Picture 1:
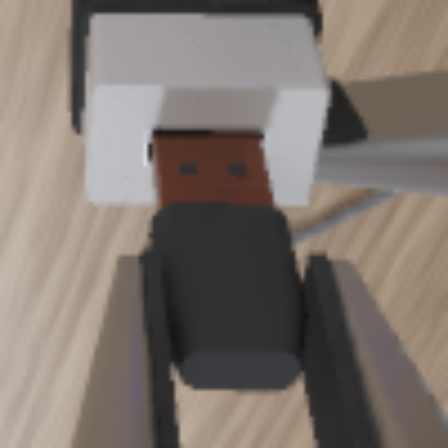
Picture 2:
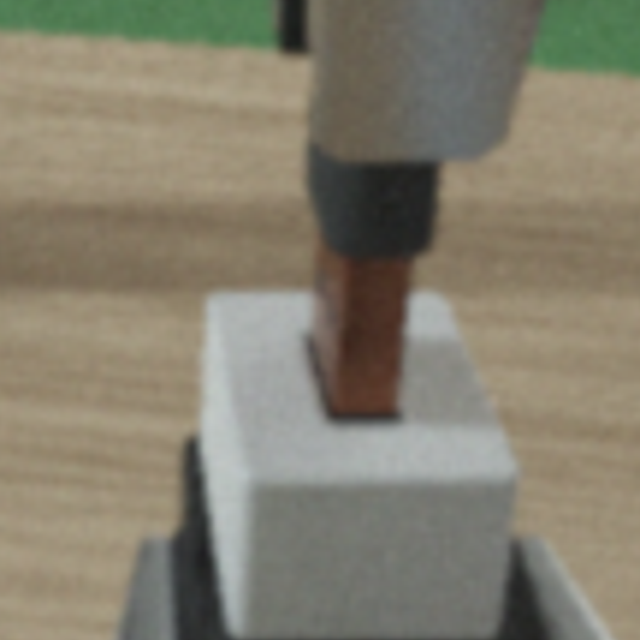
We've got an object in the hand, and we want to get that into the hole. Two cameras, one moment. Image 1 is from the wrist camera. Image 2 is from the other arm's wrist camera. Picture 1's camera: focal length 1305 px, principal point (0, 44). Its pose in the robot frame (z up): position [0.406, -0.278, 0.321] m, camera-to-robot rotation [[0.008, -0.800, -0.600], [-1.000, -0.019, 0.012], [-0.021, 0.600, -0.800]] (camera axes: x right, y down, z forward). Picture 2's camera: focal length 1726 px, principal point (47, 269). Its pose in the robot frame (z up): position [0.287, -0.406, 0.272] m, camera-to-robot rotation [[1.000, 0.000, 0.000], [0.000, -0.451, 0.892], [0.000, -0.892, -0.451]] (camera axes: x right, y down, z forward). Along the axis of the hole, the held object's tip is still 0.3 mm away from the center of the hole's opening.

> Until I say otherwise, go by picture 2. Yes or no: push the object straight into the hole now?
Yes. It's lined up and straight, so push it straight in.

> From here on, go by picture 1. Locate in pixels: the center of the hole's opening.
(205, 148)

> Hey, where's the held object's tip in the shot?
(205, 150)

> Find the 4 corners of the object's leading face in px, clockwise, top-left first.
(153, 133), (261, 136), (256, 166), (150, 164)

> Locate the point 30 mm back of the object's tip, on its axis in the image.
(238, 362)

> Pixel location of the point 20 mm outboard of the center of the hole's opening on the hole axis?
(225, 280)

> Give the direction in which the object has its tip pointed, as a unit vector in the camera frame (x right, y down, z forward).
[0.02, -0.60, 0.80]

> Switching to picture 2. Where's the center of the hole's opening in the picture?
(351, 375)

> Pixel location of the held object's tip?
(351, 371)

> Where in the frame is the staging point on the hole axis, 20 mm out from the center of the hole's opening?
(375, 109)

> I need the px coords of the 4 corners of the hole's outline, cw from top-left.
(302, 331), (372, 331), (404, 423), (327, 423)

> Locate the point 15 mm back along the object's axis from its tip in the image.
(369, 175)

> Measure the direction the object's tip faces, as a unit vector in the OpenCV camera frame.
[0.00, 0.89, 0.45]

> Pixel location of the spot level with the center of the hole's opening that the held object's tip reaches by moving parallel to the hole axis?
(351, 375)

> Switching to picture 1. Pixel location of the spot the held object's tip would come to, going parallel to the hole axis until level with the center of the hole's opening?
(205, 148)
